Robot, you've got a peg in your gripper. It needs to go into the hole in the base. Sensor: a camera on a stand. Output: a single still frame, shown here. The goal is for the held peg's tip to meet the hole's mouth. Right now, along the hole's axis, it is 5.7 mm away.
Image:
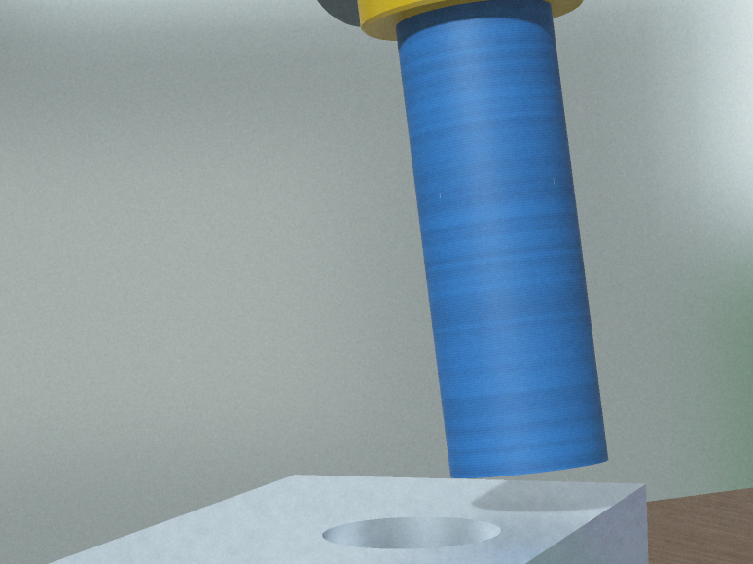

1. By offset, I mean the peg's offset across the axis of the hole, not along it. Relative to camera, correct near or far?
Near
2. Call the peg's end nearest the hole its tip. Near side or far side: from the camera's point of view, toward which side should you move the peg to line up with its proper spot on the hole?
Near side
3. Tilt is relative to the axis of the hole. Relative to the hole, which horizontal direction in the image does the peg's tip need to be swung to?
Left
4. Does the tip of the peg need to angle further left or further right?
Further left
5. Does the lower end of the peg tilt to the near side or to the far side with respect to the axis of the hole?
near side
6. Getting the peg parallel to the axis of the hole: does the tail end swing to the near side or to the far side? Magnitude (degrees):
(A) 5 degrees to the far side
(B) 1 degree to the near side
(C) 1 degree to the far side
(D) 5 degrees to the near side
D
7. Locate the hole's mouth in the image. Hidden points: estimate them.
(411, 532)
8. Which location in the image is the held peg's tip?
(529, 468)
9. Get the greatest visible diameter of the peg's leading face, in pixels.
158 px
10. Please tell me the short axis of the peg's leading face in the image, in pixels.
11 px
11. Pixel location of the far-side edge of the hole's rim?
(413, 516)
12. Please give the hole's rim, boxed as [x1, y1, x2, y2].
[322, 516, 500, 548]
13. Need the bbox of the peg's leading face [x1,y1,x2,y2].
[450, 458, 607, 478]
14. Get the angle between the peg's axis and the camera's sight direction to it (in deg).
86 degrees
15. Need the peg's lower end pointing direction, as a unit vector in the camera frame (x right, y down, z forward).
[0.12, 0.99, -0.04]
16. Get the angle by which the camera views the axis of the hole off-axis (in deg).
80 degrees
